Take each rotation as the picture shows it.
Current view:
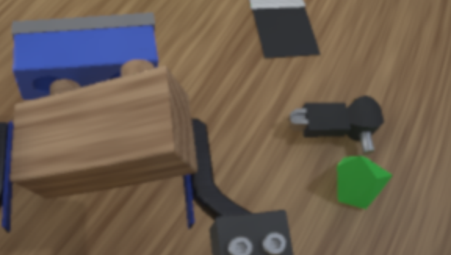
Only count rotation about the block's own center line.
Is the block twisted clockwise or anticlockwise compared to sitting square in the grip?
anticlockwise
